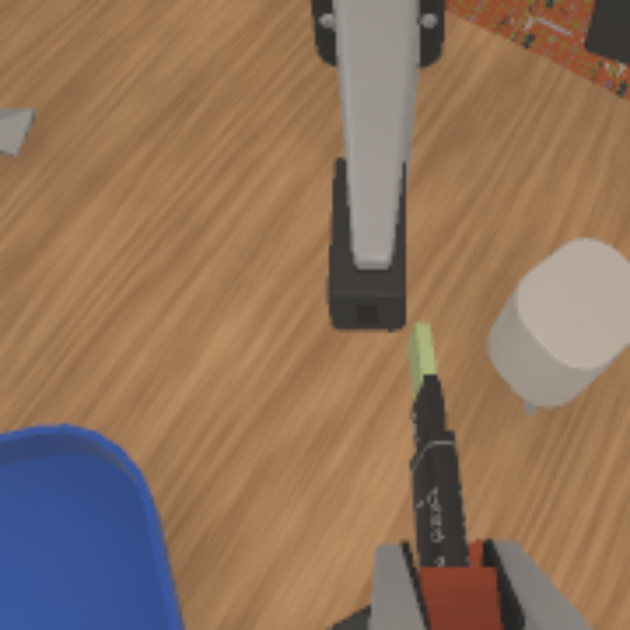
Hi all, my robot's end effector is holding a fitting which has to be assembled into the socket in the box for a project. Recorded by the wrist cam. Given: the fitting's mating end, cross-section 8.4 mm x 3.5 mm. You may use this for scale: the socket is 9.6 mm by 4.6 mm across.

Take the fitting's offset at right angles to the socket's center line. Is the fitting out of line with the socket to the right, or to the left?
right

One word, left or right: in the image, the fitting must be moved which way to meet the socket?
left

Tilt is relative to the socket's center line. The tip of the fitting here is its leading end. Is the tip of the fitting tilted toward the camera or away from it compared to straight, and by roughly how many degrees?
Away from the camera, 10°

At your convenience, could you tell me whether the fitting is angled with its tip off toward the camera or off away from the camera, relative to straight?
Away

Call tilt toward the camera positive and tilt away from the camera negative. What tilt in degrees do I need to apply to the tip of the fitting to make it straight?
+10°

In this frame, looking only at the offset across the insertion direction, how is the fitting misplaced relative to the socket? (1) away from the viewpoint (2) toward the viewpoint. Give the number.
1

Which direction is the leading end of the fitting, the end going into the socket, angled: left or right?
left
